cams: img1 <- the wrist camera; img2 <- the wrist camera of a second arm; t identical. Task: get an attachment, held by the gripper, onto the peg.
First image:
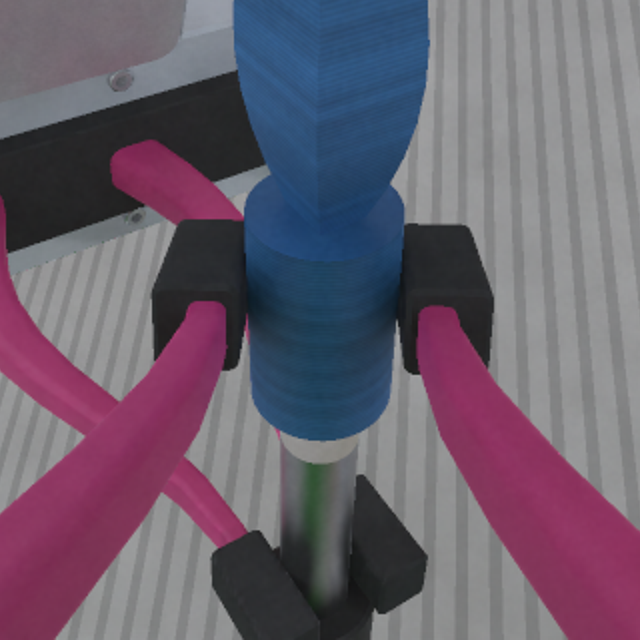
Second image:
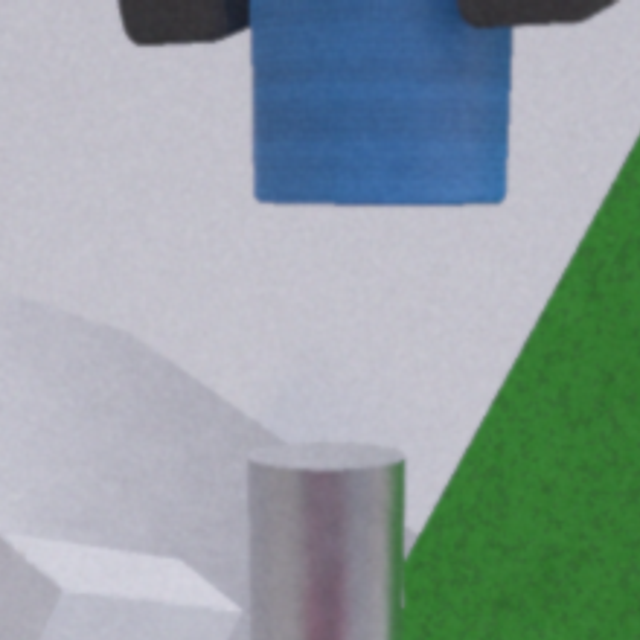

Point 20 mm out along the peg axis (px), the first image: (324, 308)
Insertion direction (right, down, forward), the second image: [0.00, 0.94, 0.33]
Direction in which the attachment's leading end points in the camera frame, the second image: [0.00, 0.94, 0.34]
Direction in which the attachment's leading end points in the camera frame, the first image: [-0.01, 0.82, 0.58]
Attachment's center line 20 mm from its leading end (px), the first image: (323, 240)
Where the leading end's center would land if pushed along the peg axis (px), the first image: (317, 469)

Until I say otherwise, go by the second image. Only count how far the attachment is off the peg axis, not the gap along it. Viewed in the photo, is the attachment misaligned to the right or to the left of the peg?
Right

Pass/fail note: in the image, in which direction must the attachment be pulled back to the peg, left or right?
Left
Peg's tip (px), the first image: (319, 430)
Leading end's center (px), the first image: (320, 386)
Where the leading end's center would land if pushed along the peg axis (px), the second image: (376, 442)
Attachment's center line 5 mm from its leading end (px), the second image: (380, 110)
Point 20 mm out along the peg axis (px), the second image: (326, 81)
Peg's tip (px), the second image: (326, 454)
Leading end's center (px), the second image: (379, 203)

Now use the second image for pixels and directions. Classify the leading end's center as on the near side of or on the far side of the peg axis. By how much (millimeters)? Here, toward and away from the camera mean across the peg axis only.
Far side, 4.4 mm

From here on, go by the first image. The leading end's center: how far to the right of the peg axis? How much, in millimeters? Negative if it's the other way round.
-0.1
